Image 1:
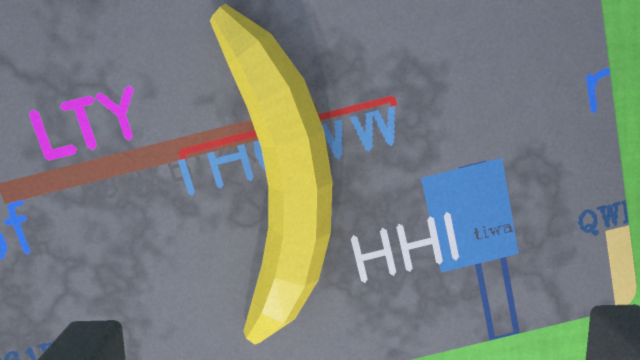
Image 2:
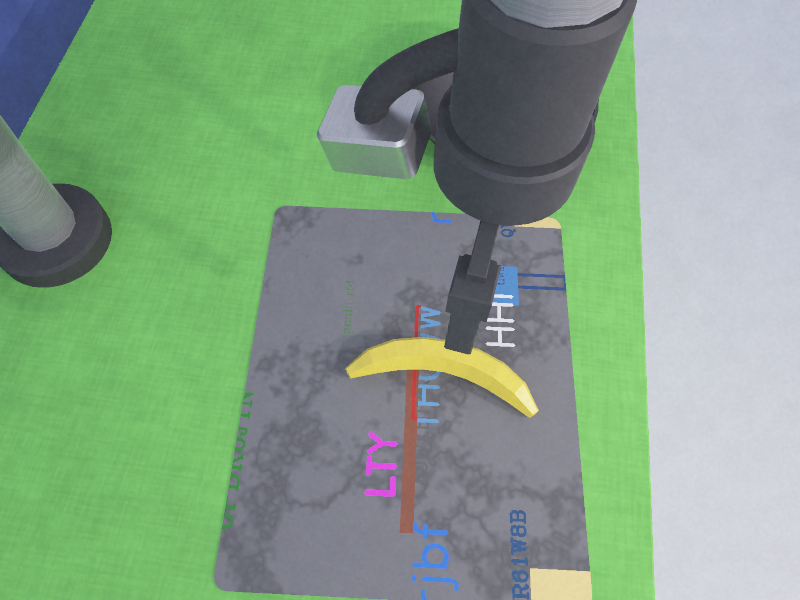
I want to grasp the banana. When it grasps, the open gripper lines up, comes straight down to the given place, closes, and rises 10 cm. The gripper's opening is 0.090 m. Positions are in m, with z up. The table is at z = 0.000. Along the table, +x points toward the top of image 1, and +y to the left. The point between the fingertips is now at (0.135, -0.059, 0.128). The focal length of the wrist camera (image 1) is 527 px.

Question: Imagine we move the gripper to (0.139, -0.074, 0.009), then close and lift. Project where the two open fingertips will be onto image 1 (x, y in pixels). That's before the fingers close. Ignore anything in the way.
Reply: (255, 188) and (471, 183)

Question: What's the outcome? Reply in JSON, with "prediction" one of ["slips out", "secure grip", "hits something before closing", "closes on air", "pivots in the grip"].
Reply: {"prediction": "secure grip"}

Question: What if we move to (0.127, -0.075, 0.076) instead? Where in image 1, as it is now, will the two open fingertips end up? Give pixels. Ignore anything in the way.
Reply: (240, 283) and (543, 274)

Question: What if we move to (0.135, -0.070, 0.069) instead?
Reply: (225, 250) and (520, 242)
